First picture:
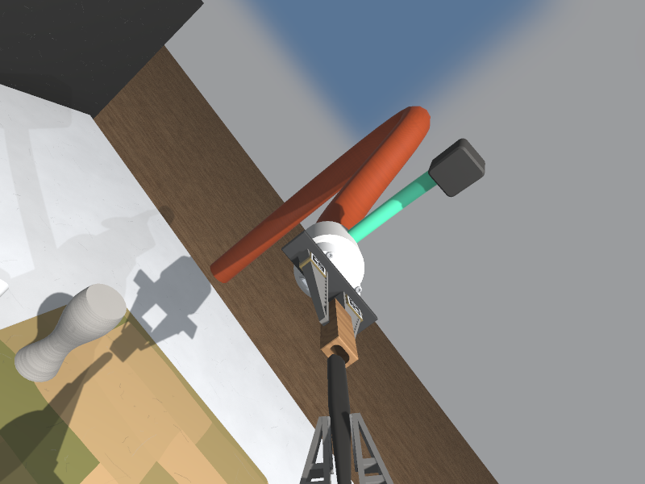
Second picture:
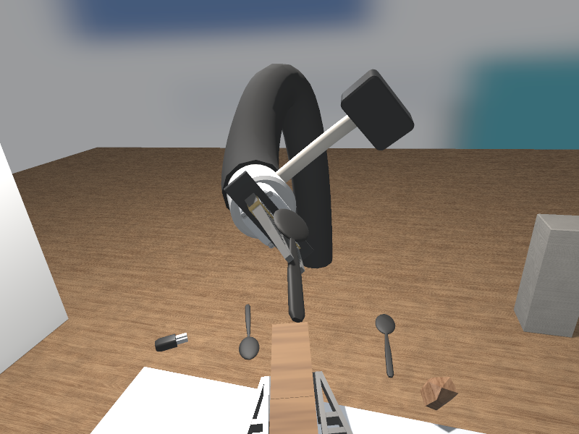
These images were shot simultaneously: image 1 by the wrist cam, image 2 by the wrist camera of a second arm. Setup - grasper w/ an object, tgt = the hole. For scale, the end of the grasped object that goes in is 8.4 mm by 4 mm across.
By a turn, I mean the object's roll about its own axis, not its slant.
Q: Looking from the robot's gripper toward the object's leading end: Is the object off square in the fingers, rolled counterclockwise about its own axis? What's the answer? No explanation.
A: No
